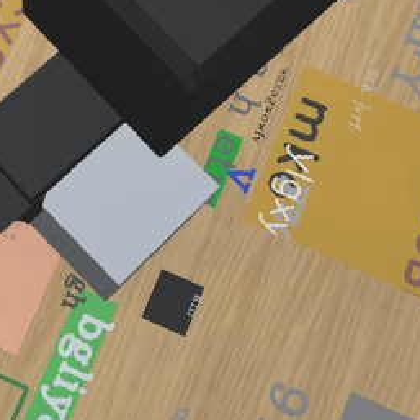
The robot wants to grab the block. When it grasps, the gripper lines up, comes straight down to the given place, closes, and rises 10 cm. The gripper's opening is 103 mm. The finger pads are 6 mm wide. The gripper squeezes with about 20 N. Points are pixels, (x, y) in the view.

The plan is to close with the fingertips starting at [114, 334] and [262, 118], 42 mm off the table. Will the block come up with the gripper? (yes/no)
no
